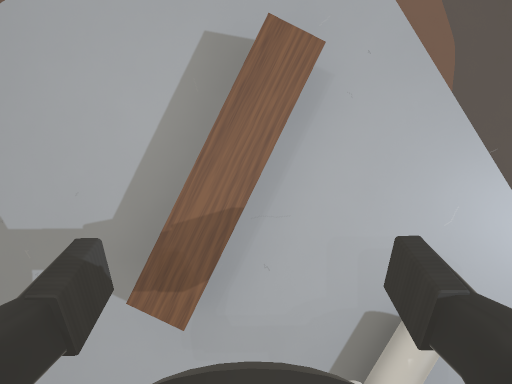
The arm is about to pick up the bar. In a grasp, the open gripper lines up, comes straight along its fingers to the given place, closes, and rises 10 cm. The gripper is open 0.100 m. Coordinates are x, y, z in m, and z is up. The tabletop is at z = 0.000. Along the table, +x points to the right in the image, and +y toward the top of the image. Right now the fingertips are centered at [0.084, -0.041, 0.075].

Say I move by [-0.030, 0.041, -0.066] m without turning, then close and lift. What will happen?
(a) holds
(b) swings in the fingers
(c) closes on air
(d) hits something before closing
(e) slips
a
